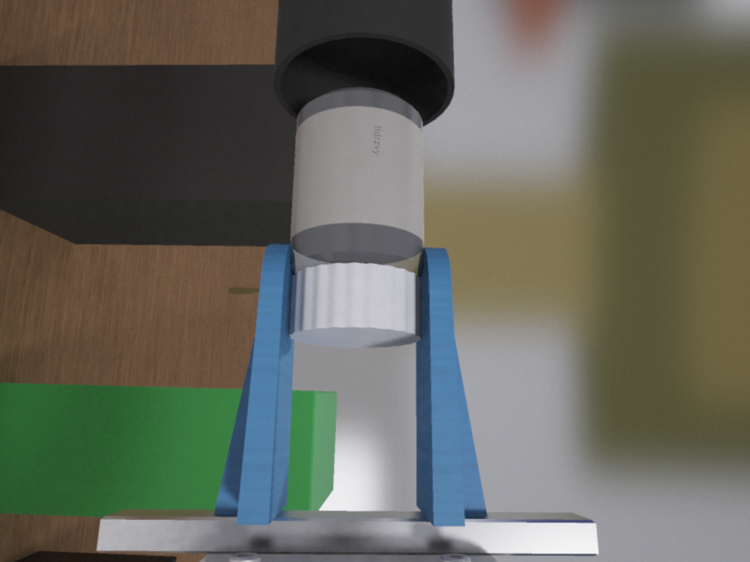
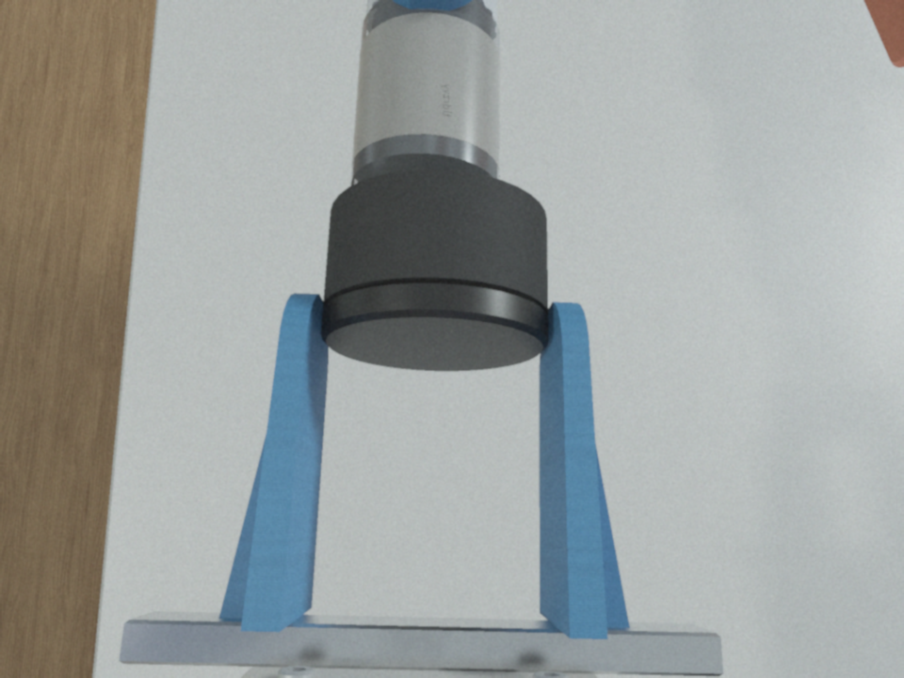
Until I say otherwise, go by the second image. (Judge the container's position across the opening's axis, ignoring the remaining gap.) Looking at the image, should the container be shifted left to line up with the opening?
No
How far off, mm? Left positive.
2.8 mm
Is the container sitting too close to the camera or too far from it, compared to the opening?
Too far
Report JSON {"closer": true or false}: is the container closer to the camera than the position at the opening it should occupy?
{"closer": false}
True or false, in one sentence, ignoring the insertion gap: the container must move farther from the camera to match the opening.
False, it must not move farther from the camera.
